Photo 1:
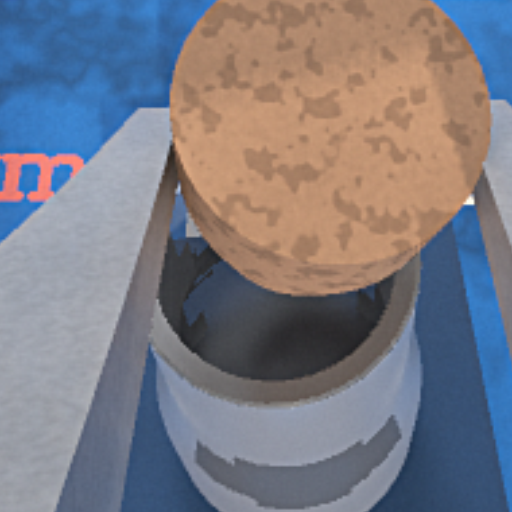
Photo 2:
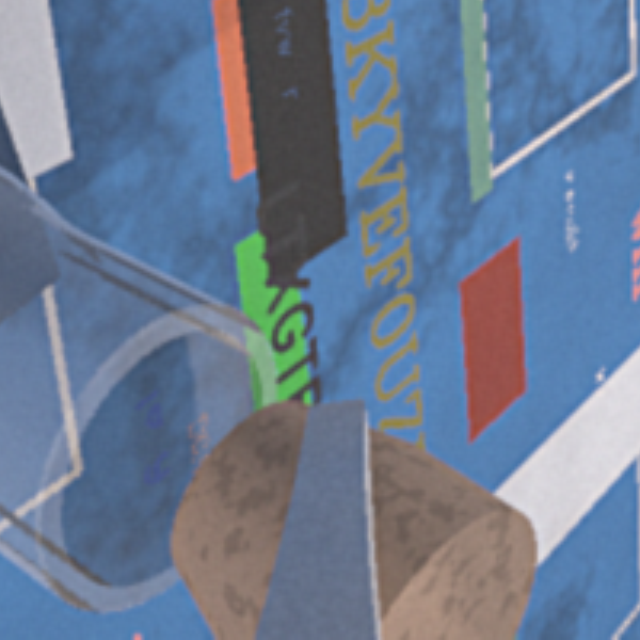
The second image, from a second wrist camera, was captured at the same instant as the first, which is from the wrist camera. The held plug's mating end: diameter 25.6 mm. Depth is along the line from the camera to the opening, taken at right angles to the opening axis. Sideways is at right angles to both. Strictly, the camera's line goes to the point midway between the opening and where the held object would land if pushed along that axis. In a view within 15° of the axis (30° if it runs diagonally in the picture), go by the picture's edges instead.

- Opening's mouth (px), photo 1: [274, 257]
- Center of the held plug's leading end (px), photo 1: [300, 200]
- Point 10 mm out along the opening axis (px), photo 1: [270, 224]
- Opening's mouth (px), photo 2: [169, 456]
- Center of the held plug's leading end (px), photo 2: [250, 490]
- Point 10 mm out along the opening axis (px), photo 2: [236, 498]
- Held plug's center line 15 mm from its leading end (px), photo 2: [353, 578]
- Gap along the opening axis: 7.8 mm
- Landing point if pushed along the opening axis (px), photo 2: [198, 458]
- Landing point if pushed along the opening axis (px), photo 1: [301, 226]
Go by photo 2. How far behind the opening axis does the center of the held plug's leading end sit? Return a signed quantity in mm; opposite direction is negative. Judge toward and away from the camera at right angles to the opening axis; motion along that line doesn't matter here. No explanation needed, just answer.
4.3
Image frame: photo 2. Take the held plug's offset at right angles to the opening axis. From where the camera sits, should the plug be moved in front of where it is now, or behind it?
in front
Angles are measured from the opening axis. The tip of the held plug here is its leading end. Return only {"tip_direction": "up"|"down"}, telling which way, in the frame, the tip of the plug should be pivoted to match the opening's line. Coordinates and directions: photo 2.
{"tip_direction": "down"}
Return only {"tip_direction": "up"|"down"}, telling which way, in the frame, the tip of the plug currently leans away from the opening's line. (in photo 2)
{"tip_direction": "up"}
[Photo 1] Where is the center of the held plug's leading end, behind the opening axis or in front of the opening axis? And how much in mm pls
Behind, 3.1 mm
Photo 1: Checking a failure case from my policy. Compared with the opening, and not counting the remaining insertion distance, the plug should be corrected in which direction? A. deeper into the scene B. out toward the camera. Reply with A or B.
B
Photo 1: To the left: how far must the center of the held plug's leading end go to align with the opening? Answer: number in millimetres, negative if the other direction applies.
3.2
